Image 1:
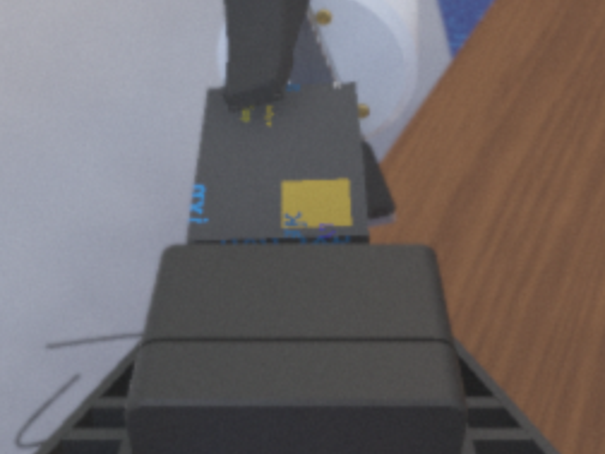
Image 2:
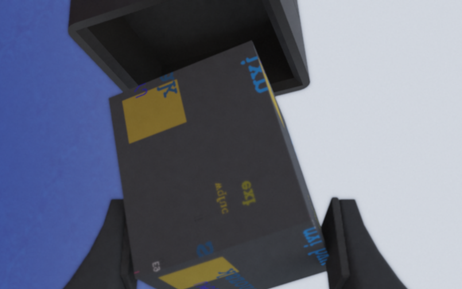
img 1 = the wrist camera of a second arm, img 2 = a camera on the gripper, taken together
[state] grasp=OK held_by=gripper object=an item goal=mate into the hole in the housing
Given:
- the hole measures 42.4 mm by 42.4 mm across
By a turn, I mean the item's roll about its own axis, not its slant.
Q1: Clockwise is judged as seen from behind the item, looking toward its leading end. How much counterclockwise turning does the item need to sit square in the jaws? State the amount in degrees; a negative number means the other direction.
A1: -18.8
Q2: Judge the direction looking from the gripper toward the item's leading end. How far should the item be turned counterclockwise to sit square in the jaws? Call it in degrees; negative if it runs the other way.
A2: -18.8
